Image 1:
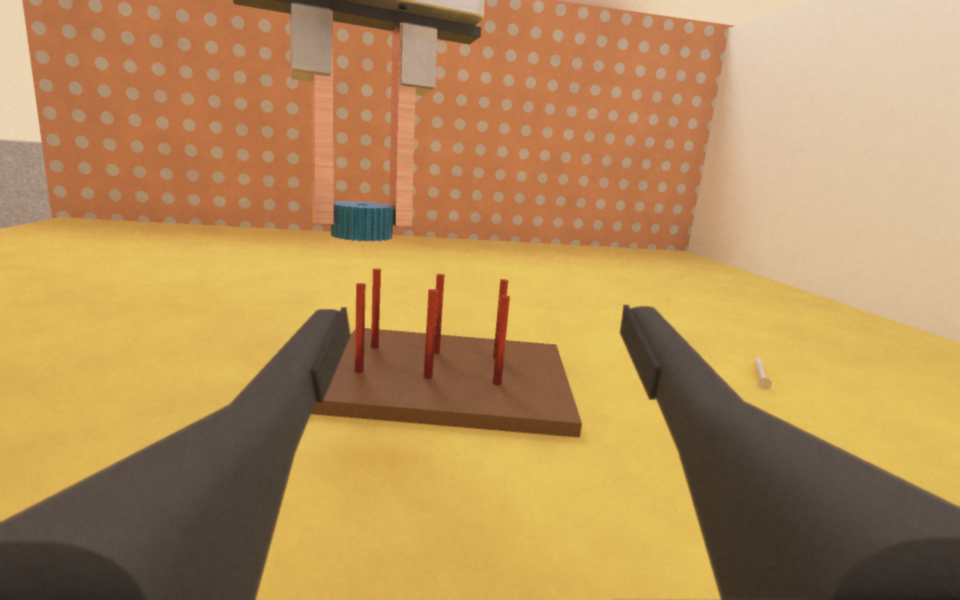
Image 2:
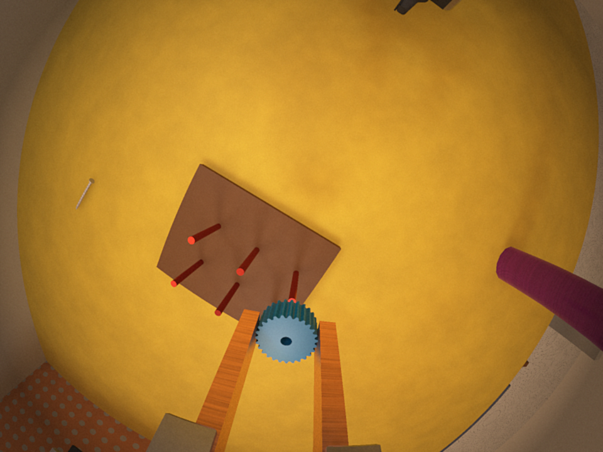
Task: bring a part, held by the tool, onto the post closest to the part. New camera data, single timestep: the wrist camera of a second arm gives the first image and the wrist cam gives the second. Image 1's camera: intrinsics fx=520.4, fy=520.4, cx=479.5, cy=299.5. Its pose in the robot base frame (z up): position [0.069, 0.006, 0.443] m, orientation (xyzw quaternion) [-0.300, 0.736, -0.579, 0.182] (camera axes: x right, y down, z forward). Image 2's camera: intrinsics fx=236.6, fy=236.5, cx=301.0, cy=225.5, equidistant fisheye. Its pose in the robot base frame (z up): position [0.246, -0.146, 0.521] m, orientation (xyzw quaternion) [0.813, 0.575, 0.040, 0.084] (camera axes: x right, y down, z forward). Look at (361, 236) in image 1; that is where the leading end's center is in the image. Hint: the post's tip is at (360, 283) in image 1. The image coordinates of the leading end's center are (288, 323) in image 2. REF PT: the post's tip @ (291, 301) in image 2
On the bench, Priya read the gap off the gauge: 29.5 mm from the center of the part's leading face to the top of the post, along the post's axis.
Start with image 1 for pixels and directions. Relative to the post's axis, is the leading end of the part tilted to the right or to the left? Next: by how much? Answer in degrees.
0 degrees
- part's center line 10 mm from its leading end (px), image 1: (362, 219)
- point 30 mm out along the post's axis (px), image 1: (361, 235)
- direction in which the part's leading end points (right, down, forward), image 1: [-0.08, 0.96, 0.26]
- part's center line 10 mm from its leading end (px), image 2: (287, 332)
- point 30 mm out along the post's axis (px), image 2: (288, 323)
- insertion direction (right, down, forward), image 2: [0.03, -0.18, 0.98]
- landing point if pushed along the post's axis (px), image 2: (291, 301)
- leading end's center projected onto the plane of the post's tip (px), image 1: (361, 283)
